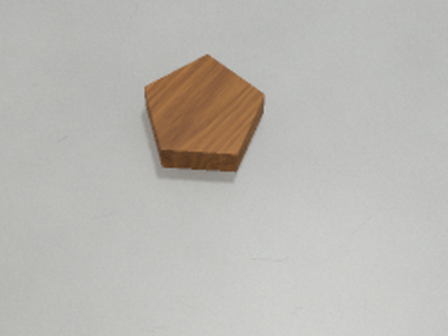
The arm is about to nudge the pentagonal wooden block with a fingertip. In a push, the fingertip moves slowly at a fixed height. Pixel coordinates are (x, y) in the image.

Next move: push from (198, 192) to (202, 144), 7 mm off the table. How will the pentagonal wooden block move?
It slides along with almost no turn.
